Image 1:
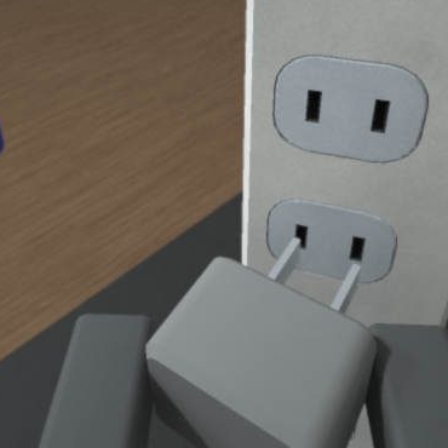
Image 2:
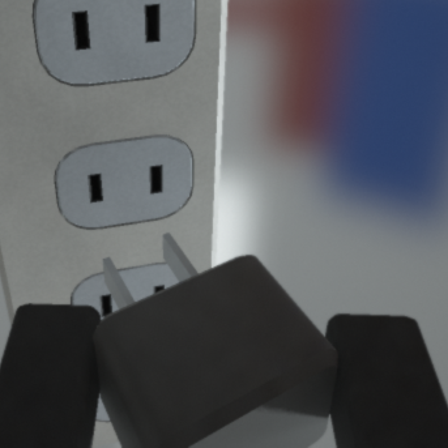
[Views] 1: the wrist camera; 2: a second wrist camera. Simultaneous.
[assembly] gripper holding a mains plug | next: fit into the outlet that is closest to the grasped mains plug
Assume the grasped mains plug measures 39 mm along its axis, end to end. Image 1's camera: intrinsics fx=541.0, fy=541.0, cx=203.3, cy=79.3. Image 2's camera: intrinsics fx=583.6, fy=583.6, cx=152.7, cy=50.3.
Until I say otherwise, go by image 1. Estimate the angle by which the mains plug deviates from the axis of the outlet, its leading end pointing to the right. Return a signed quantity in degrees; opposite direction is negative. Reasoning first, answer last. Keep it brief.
Leading end at [325, 260]
30 mm back along its center line: [253, 385]
If it were straight, that would be at [303, 405]
The difference has a component of 53.0 px to the left
At about 6.41 px/mm, that's 53.0 / 6.41 = 8.3 mm
Its tail end leans asin(8.3 / 30) = 16° that way, so its leading end points to the right
Answer: 16
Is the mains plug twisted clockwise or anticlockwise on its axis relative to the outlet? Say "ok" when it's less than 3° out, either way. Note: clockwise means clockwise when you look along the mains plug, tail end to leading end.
ok
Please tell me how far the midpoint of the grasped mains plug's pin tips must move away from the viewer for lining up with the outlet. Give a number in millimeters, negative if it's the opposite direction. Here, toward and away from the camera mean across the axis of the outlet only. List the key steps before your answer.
Image 1: leading end at [325, 260], outlet at [328, 242]
Image 2: leading end at [136, 255], outlet at [126, 183]
Let g be the gap along the axis, d the offset away from image 1's camera, and s the offset to the right in image 1
s ≈ 0.0 mm
In image 1 it looks 3.6 mm out along the axis: 0.72 g + 0.69 d = 3.6
In image 2 it looks 13.8 mm out along the axis: 0.67 g - 0.74 d - 0.1 s = 13.8
Solving: g = 12.2 mm, d = -7.6 mm
Answer: 7.6
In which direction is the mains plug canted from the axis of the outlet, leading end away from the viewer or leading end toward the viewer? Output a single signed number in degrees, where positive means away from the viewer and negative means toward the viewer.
-1
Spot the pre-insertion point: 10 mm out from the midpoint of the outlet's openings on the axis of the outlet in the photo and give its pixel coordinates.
[323, 277]
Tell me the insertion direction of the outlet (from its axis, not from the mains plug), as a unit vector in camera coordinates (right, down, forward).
[0.30, -0.49, 0.82]
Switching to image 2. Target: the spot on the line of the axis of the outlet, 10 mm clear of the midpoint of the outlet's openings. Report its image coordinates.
[133, 218]
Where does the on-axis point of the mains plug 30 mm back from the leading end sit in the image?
[219, 389]
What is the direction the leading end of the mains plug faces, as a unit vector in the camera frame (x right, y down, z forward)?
[-0.45, -0.41, 0.80]
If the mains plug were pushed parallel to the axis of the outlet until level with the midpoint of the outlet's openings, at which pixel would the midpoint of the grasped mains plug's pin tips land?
[127, 211]
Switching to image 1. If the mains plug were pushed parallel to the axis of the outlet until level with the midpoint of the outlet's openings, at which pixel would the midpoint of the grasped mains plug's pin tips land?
[332, 218]
